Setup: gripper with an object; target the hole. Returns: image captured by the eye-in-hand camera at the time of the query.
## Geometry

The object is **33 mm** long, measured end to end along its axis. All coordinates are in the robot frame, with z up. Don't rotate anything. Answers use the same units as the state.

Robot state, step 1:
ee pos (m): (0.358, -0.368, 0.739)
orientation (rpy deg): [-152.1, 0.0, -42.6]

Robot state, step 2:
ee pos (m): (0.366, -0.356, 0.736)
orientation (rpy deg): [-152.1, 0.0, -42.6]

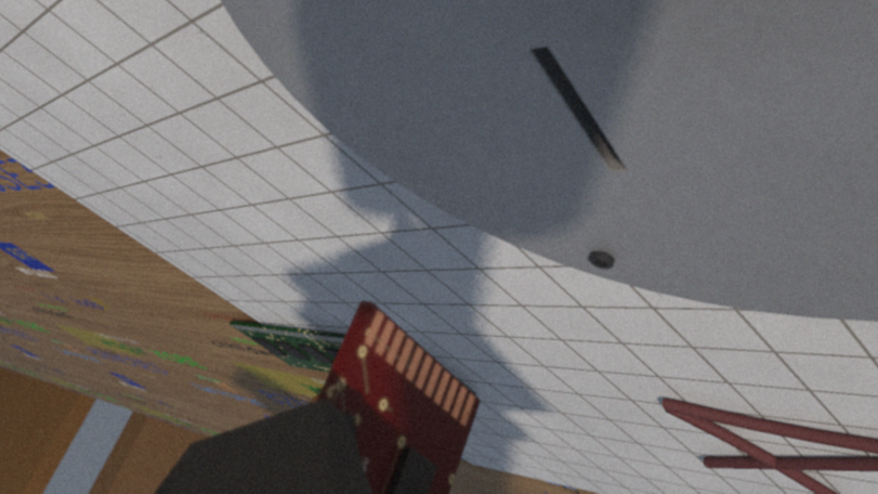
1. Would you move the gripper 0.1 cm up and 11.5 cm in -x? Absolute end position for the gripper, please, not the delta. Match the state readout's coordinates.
(0.251, -0.356, 0.737)
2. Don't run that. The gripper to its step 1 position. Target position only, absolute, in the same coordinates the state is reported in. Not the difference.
(0.358, -0.368, 0.739)
